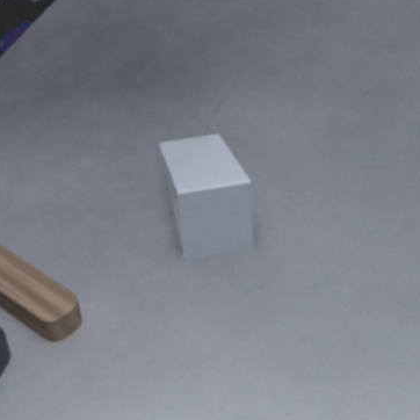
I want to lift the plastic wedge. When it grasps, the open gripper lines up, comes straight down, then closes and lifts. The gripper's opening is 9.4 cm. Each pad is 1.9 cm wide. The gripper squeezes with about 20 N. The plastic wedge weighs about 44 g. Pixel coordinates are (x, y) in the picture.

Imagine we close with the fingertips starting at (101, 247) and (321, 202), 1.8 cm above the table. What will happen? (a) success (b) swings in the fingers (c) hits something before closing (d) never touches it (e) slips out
a
